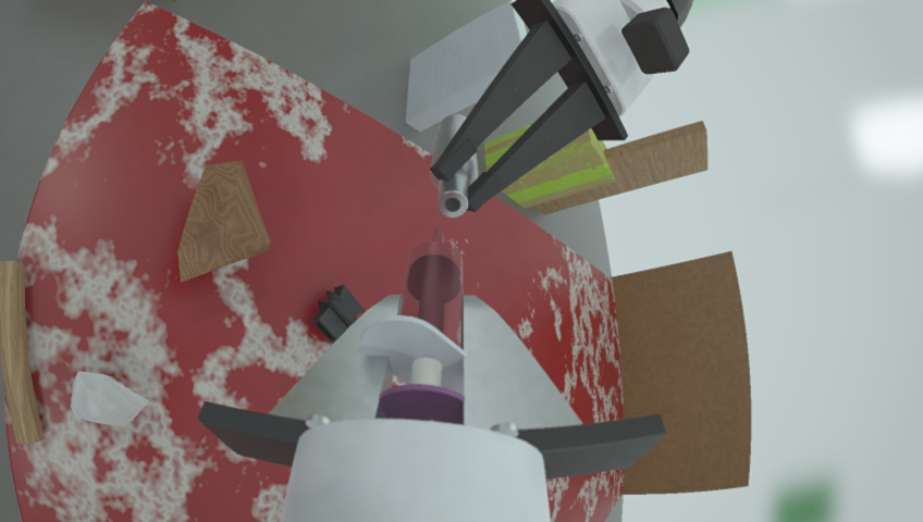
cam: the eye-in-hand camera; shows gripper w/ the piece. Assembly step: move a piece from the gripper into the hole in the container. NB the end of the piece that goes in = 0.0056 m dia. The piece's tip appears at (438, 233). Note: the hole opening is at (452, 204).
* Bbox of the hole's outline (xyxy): [444, 197, 460, 212]
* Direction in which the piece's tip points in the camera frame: [0.00, -0.62, 0.79]
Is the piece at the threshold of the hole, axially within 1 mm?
No
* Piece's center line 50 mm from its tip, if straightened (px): (430, 324)
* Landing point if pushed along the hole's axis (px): (439, 224)
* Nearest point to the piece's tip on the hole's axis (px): (452, 213)
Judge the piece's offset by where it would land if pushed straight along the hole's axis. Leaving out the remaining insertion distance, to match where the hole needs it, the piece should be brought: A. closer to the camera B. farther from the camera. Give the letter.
A
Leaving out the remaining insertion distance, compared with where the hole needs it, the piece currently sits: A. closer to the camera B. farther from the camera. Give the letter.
B
